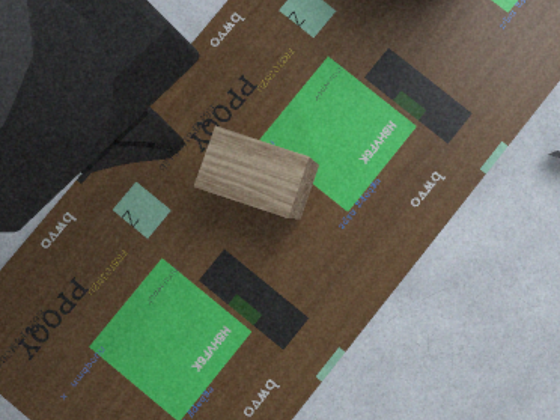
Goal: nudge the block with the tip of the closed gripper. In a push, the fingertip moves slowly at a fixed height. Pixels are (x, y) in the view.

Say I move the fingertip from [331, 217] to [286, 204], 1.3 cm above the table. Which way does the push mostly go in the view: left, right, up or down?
left

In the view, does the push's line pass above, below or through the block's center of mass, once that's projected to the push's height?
Below it

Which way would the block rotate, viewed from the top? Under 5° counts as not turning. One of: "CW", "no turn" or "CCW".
CW
